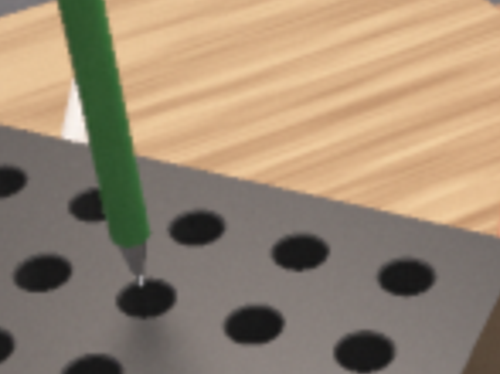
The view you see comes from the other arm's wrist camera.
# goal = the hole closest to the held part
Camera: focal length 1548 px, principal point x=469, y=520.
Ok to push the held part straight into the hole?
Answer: Yes. It's lined up and straight, so push it straight in.
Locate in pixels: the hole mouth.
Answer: x=146, y=298
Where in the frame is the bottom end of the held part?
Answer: x=140, y=284
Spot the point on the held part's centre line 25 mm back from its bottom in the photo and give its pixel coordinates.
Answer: x=117, y=175
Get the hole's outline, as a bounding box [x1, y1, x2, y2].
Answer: [118, 279, 174, 316]
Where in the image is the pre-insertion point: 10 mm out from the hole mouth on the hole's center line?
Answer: x=138, y=256
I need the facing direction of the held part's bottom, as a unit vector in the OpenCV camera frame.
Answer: [0.00, 0.64, 0.77]
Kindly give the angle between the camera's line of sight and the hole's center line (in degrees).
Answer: 49
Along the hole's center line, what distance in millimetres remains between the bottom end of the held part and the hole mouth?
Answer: 2.6 mm
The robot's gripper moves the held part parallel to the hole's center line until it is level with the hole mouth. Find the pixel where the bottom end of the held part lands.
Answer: x=143, y=295
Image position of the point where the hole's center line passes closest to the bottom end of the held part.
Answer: x=144, y=287
